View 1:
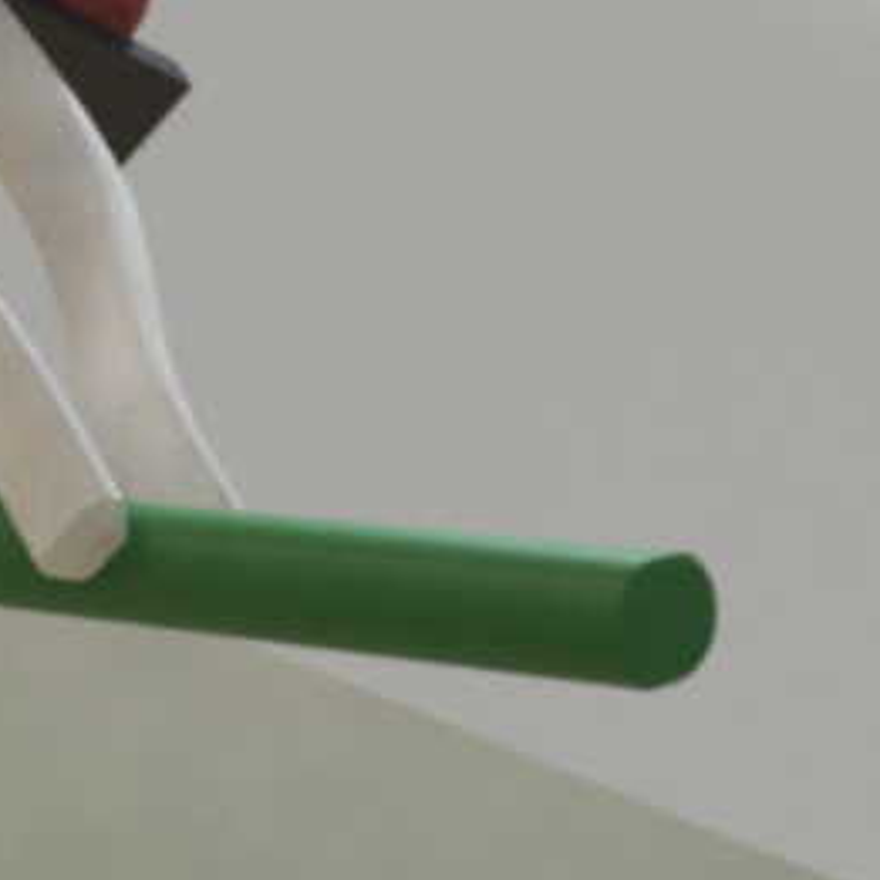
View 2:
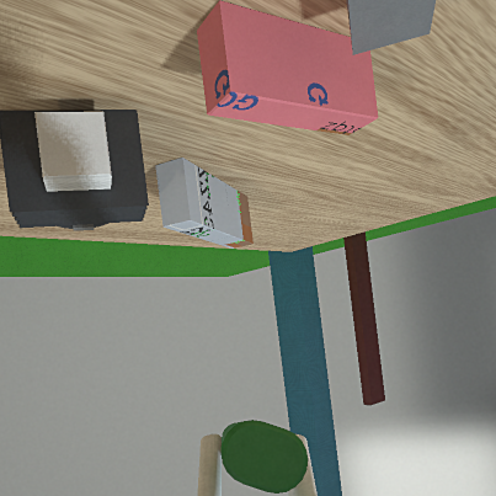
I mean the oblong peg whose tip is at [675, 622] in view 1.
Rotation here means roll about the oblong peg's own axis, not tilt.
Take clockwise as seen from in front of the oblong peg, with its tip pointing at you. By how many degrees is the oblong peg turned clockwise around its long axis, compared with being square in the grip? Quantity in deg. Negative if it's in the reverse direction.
-18

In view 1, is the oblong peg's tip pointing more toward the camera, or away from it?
Toward

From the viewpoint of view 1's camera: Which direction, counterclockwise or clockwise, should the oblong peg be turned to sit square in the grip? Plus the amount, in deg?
Clockwise, 18°

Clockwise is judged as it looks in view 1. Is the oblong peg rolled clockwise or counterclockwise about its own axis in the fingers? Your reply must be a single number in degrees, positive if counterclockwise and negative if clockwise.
+18
